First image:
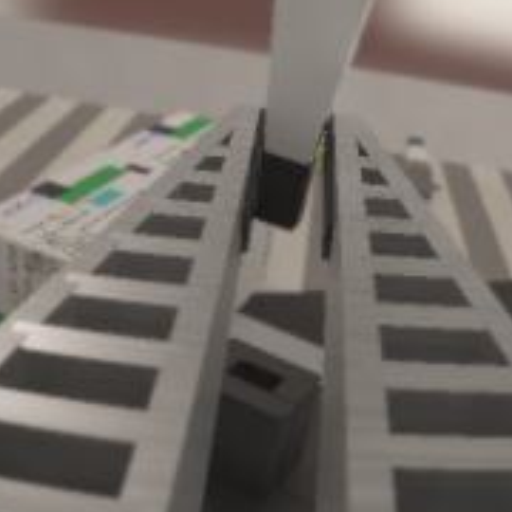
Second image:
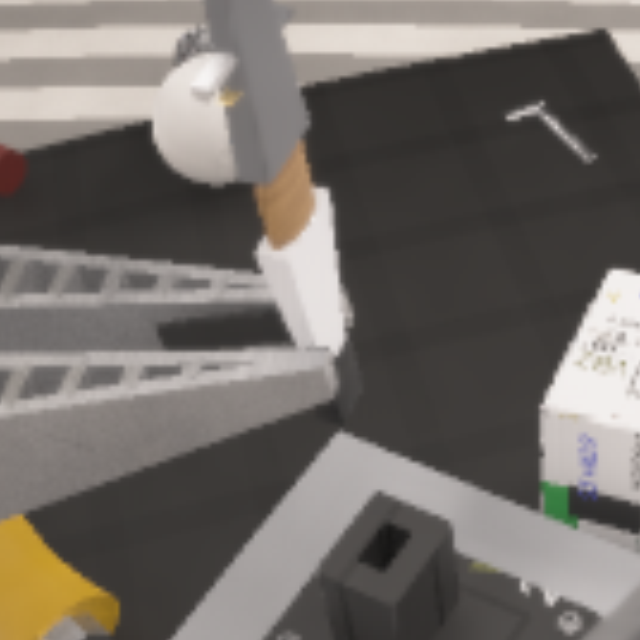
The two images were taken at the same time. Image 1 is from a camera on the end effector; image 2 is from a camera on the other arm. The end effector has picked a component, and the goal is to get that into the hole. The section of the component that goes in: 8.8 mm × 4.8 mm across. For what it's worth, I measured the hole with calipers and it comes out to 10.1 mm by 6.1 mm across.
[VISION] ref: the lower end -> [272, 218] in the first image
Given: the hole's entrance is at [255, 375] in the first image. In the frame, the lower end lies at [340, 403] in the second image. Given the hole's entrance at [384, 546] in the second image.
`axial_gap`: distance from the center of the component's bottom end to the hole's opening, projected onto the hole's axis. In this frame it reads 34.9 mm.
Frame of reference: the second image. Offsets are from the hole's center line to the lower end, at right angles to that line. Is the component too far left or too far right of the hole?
left
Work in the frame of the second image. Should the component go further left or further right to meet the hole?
right
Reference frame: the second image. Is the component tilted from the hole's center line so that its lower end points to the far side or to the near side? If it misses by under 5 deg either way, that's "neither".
neither
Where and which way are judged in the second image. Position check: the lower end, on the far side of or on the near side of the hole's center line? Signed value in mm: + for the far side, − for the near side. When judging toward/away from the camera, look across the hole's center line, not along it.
3
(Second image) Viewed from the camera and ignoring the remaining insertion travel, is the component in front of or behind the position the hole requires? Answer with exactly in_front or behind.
behind
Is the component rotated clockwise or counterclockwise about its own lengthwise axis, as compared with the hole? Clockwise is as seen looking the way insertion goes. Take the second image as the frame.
Counterclockwise
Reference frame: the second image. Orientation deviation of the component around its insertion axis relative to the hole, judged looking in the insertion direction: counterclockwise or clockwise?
counterclockwise
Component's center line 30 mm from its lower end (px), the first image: [313, 46]
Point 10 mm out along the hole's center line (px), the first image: [263, 332]
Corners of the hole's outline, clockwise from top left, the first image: [224, 371], [241, 358], [286, 378], [270, 393]
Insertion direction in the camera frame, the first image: [-0.12, 0.95, 0.28]
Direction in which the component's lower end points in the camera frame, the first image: [-0.18, 0.93, 0.33]
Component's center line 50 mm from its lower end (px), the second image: [279, 171]
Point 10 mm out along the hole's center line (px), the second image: [379, 511]
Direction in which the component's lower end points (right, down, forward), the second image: [0.02, 0.58, 0.82]
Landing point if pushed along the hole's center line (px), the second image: [363, 537]
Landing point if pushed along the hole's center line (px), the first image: [244, 386]
